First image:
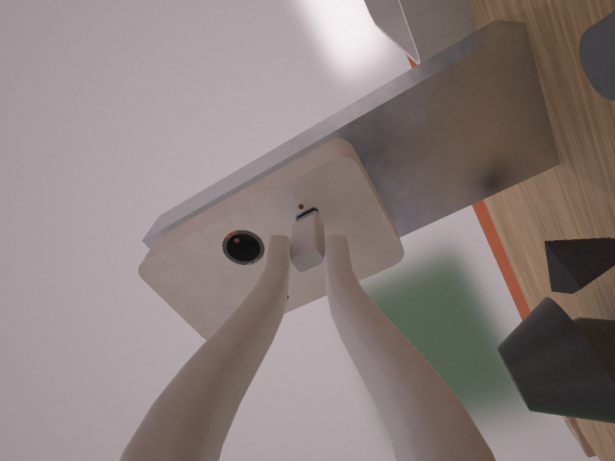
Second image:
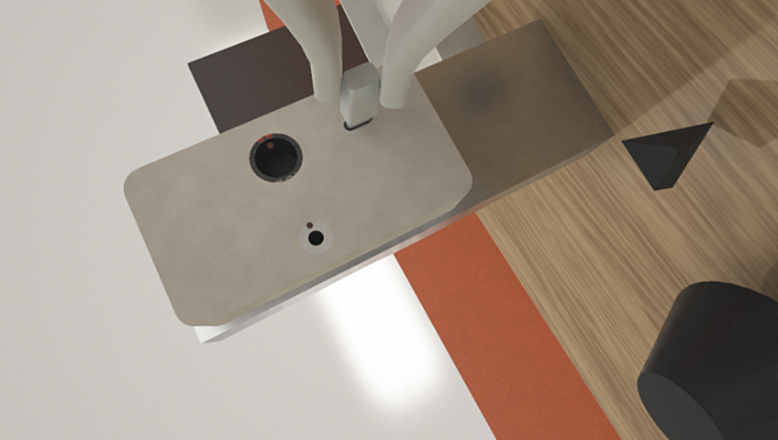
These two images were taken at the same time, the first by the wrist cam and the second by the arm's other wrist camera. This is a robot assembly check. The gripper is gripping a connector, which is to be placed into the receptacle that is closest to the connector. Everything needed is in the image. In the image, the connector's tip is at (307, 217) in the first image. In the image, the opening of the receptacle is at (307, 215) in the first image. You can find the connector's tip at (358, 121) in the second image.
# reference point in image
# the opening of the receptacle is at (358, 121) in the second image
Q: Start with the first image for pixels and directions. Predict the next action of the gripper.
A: It's lined up and straight, so slide it straight in.

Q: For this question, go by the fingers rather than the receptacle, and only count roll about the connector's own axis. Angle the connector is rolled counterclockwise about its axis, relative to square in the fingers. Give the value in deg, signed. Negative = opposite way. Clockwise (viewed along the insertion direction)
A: +30

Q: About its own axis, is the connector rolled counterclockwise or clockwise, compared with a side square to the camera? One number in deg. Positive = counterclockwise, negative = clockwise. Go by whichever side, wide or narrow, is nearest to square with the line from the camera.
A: +30

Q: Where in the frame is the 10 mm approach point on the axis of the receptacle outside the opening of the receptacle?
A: (307, 229)

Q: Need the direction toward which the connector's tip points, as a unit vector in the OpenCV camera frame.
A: [0.00, -0.51, 0.86]

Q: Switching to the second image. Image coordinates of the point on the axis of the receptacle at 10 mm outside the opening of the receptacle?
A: (358, 107)

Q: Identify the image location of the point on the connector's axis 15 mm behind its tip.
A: (359, 98)

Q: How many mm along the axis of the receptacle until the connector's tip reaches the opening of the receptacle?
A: 0.8 mm

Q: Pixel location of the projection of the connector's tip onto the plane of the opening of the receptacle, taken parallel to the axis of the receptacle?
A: (358, 122)

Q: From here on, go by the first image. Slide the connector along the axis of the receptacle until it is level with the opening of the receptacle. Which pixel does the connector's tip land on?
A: (307, 216)
